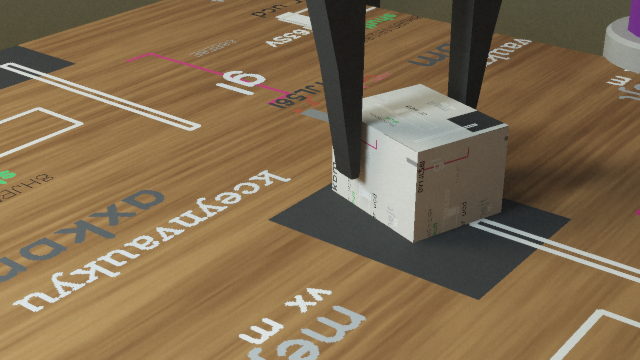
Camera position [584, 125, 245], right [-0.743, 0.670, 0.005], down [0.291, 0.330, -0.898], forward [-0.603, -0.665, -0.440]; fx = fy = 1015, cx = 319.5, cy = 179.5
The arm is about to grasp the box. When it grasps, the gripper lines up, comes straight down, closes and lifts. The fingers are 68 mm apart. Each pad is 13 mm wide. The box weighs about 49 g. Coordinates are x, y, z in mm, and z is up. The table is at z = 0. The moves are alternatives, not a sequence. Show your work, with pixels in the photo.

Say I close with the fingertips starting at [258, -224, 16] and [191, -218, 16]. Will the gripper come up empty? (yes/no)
Open fingertips: [332, 171] and [429, 140]
Their height above the table: 16 mm
Way in: clear.
The fingers overlap it by 33 mm from their tips.
Width at the pads: 58 mm
Once gripped, the pads press on it head-on.
Weight: about 49 g
Center of mass: [417, 158], 31 mm horizontally from the middle of where it's gripped
The pads can hold that.
Answer: no

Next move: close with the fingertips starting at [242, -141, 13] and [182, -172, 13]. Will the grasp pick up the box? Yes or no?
Open fingertips: [474, 224] and [504, 167]
Their height above the table: 13 mm
Way in: clear.
The fingers overlap it by 36 mm from their tips.
They meet a corner or a slope.
That's too steep for friction to hold.
Answer: No

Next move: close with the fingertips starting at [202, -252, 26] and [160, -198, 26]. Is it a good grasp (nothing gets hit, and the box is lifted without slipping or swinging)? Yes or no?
Open fingertips: [373, 111] and [494, 119]
Their height above the table: 26 mm
Way in: clear.
Between the pads: nothing. They close 5 mm to the side of it.
Answer: No

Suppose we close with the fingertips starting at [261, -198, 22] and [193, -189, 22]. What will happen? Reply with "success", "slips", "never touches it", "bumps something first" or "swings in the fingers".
Open fingertips: [364, 178] and [467, 147]
Their height above the table: 22 mm
Way in: clear.
The fingers overlap it by 26 mm from their tips.
Width at the pads: 57 mm
Once gripped, the pads press on it head-on.
Weight: about 49 g
Center of mass: [417, 158], 1 mm horizontally from the middle of where it's gripped
The pads can hold that.
Answer: success
